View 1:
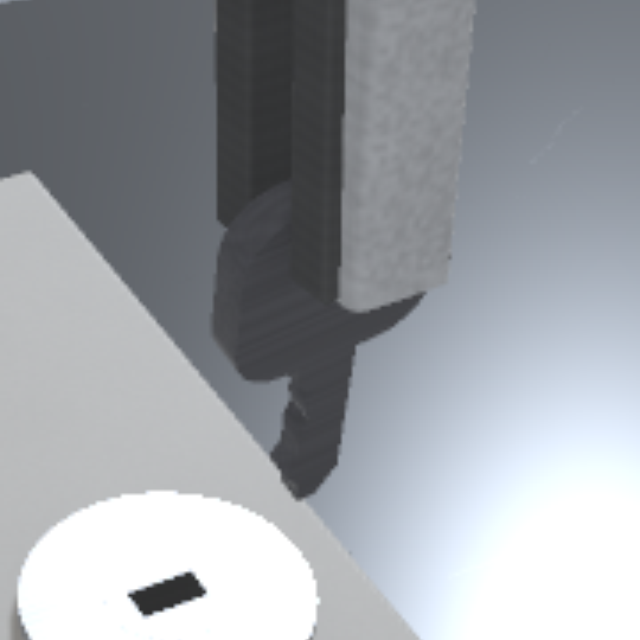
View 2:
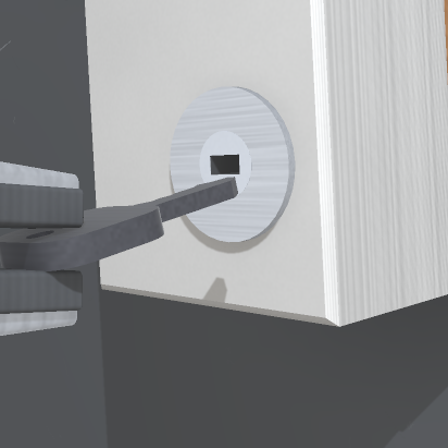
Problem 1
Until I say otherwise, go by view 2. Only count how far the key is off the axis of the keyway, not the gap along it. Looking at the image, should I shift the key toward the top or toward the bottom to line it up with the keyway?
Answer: Shift it toward the top of the image.

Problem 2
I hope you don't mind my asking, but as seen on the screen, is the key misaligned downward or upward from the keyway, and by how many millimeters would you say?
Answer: Downward, 3.5 mm

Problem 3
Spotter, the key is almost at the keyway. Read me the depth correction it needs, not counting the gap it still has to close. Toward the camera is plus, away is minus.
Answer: -11.1 mm

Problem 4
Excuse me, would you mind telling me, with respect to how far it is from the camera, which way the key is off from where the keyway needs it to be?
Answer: Too near the camera

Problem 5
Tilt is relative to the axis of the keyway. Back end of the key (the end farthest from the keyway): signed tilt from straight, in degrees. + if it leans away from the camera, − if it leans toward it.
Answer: 5°

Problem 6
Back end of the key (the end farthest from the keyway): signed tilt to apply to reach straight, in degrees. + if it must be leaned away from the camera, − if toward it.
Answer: -5°

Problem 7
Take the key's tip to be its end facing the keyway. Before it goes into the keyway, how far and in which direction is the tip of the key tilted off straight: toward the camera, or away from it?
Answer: 5° toward the camera

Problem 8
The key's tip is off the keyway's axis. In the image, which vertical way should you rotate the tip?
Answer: Down
